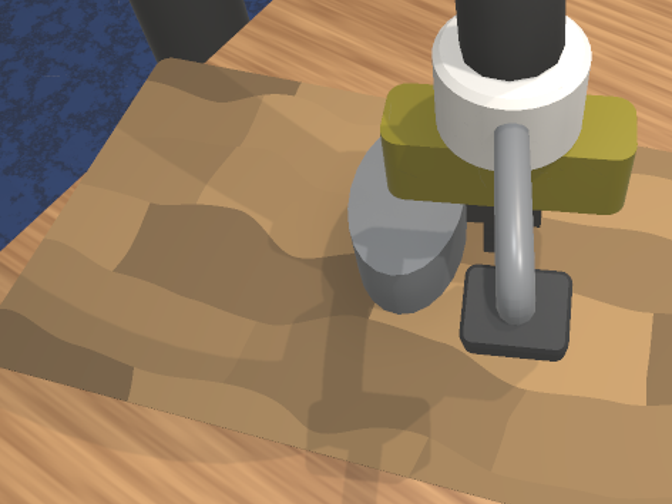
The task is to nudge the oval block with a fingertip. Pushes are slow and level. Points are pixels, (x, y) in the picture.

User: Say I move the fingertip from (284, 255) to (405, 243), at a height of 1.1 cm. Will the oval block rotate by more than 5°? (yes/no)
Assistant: yes

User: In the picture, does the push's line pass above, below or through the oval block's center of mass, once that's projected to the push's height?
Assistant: Below it

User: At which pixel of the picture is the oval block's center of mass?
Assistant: (410, 215)

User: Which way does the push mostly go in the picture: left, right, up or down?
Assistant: right
